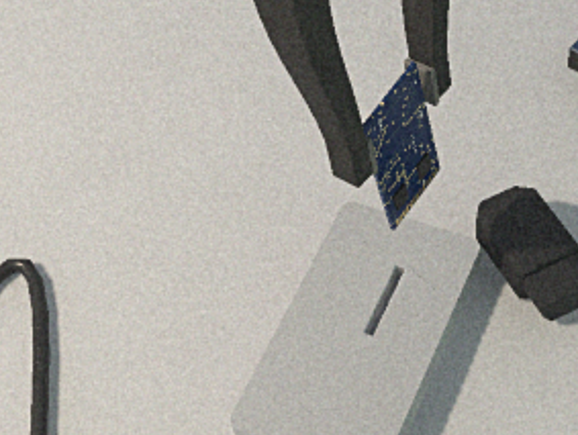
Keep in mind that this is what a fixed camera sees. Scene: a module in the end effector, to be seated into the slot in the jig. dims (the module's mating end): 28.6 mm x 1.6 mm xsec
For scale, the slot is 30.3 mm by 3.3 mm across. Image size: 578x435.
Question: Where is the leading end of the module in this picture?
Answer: (415, 199)
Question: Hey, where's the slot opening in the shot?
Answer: (385, 299)
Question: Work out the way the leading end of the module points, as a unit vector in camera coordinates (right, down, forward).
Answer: [0.19, 0.52, 0.84]
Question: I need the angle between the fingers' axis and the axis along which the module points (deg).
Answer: 9.8°
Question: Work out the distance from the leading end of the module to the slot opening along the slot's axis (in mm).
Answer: 31.5 mm
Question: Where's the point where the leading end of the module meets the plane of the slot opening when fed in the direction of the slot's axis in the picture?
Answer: (418, 250)
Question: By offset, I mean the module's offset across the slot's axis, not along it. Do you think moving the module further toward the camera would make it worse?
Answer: No
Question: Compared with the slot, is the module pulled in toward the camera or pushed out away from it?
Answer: Pushed out
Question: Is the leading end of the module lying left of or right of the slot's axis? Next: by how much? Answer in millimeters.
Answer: right, 13.2 mm
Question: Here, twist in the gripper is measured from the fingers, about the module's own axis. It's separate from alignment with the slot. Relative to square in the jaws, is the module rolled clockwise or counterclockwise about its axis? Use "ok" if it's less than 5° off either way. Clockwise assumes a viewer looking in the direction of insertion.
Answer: ok
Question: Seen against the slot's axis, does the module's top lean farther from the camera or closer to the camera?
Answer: closer
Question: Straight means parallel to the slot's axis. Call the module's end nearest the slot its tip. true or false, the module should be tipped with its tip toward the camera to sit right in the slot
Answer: true
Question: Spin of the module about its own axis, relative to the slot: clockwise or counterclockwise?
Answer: clockwise
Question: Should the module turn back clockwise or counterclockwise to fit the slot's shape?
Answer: counterclockwise
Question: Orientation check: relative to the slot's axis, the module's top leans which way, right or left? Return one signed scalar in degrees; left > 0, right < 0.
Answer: +6.3
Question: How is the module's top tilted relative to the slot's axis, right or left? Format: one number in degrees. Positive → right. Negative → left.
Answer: -6.3
